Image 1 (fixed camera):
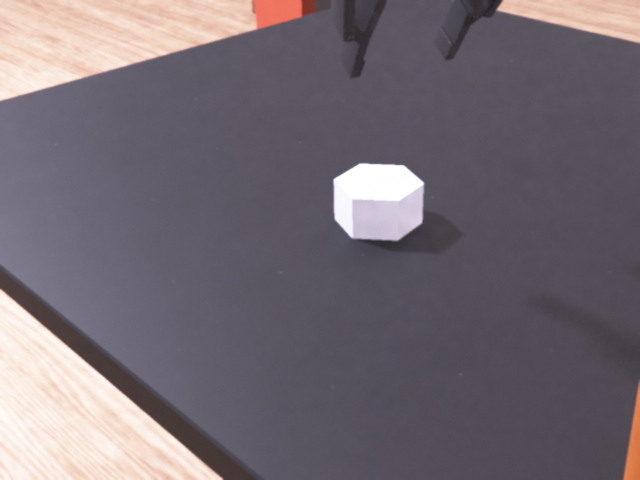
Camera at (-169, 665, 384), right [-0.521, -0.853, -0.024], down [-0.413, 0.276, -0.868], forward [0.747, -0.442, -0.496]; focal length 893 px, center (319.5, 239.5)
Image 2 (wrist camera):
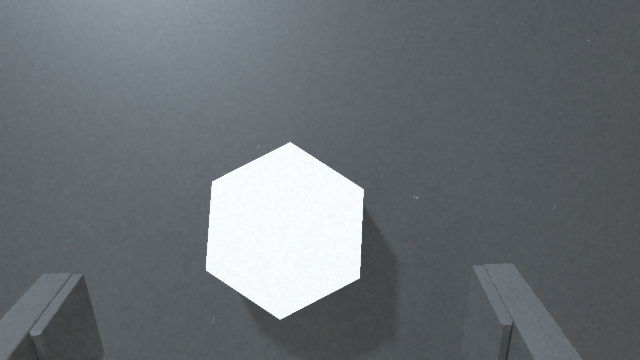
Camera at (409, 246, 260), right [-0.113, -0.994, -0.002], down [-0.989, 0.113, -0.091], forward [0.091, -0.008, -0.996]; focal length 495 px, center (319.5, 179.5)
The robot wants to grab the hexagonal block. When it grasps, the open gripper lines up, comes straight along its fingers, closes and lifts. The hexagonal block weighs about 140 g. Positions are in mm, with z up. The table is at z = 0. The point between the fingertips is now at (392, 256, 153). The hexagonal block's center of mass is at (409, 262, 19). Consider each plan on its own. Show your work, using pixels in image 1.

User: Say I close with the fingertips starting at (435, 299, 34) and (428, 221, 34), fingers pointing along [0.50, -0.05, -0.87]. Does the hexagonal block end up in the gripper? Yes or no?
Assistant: Open fingertips: (326, 186) and (403, 168)
Their height above the table: 34 mm
Way in: clear.
The fingers overlap it by 12 mm from their tips.
Width at the pads: 68 mm
Once gripped, the pads press on it head-on.
Weight: about 140 g
Center of mass: (378, 201)
The pads can hold that.
Answer: Yes

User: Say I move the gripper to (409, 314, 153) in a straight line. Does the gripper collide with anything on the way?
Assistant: Path of the gripper's tip: (397, 58) to (325, 67)
Height above the table: 153 mm to 153 mm
Nothing is in the way.
Answer: No.

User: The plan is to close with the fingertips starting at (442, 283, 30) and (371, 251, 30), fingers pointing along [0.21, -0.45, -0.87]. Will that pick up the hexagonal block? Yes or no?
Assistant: Open fingertips: (337, 183) and (414, 204)
Their height above the table: 30 mm
Way in: clear.
The fingers overlap it by 17 mm from their tips.
Width at the pads: 68 mm
Once gripped, the pads press on it head-on.
Weight: about 140 g
Center of mass: (378, 201)
The pads can hold that.
Answer: Yes
